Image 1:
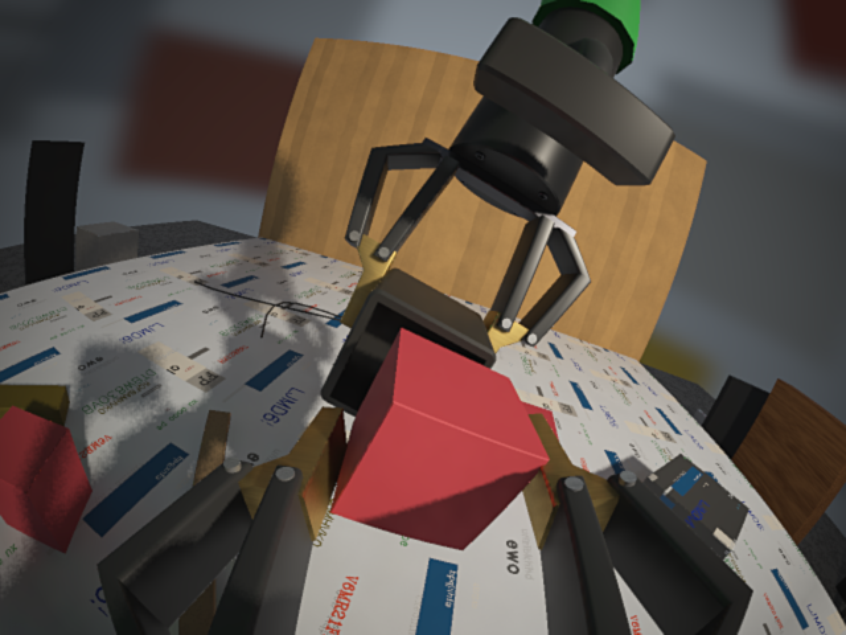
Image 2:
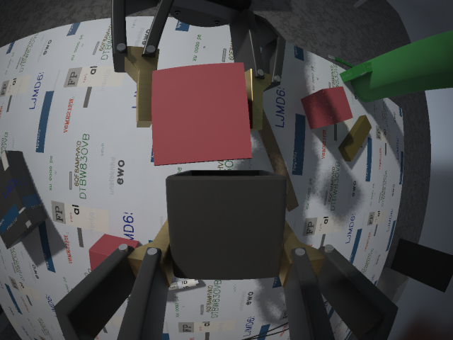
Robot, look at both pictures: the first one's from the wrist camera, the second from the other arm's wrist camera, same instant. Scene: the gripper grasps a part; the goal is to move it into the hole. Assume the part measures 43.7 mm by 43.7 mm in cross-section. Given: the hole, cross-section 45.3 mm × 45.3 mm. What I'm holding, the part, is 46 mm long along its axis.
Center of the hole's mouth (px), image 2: (225, 172)

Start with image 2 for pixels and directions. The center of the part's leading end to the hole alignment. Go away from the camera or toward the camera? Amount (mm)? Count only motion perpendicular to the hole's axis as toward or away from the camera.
1 mm toward

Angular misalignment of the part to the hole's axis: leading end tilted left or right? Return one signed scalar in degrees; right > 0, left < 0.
4

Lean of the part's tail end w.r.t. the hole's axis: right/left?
Left
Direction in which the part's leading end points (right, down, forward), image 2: [0.07, 1.00, 0.06]
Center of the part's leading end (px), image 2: (205, 161)
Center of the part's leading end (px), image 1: (429, 401)
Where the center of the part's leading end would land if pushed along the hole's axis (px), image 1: (429, 393)
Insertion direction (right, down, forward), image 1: [0.05, -0.29, 0.95]
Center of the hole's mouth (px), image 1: (404, 380)
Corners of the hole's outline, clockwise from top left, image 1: (377, 301), (486, 360), (426, 445), (329, 396)

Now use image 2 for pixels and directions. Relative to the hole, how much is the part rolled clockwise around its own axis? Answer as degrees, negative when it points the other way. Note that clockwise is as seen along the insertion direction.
-2
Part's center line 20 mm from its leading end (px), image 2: (202, 125)
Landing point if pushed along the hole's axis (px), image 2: (205, 172)

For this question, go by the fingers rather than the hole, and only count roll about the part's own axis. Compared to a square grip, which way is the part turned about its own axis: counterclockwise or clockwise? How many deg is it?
26° clockwise
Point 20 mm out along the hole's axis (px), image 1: (398, 408)
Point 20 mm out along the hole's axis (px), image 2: (225, 135)
